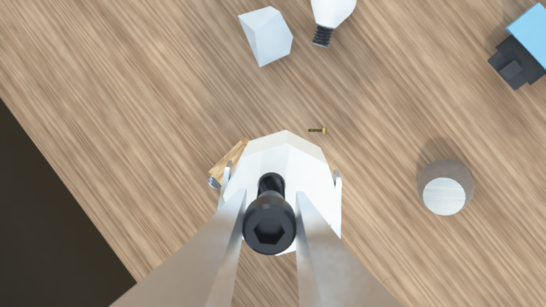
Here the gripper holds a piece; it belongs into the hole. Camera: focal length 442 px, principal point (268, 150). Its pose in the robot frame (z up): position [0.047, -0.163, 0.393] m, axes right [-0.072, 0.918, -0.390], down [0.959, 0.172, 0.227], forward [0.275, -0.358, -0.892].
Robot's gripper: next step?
It's lined up and straight, so slide it straight in.

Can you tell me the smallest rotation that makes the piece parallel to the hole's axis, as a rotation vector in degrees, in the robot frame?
[0, 0, 0]

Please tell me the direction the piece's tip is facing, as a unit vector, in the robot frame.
[0.07, -0.36, -0.93]

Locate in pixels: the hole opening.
(271, 185)

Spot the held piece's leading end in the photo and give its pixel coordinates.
(271, 187)

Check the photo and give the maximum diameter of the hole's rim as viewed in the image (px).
28 px

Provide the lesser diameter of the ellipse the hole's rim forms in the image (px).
27 px

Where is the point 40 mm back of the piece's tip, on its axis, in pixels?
(269, 227)

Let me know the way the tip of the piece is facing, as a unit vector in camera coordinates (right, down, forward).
[0.02, -0.21, 0.98]

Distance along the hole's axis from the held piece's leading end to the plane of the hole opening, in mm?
2.0 mm

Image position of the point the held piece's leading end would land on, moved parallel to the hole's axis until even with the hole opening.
(271, 185)

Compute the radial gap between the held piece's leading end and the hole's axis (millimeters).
0.1 mm
